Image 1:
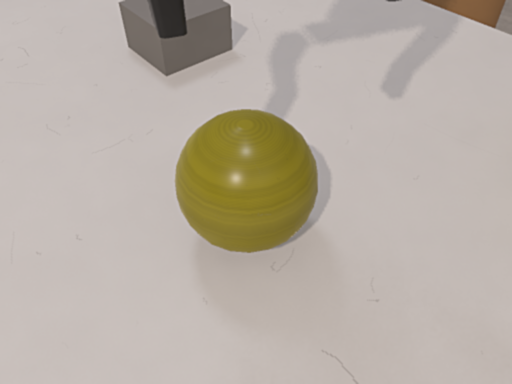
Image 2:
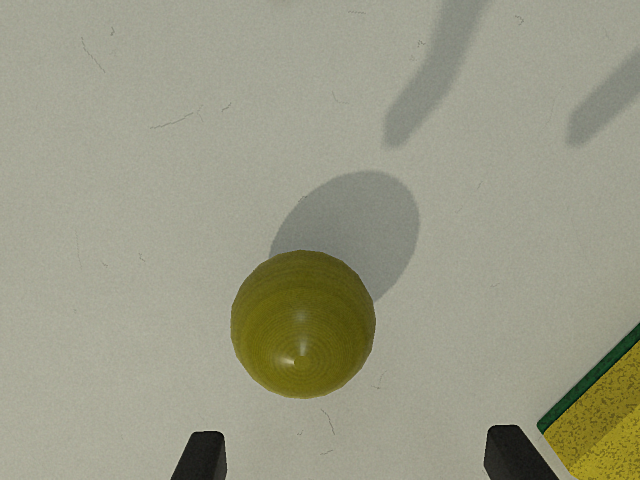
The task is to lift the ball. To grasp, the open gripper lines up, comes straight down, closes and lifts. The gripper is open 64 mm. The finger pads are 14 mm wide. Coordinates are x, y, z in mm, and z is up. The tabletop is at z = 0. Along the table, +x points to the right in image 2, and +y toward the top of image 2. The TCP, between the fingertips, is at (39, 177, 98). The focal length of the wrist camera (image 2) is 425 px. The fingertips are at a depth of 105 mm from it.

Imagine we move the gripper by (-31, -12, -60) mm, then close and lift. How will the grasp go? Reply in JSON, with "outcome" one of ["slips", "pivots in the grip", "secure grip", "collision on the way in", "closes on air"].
{"outcome": "collision on the way in"}
